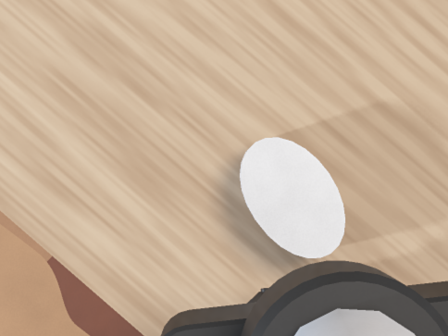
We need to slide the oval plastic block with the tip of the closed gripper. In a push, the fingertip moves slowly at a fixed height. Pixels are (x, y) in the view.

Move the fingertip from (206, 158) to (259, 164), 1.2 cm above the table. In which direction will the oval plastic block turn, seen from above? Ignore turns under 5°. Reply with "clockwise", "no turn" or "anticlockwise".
clockwise
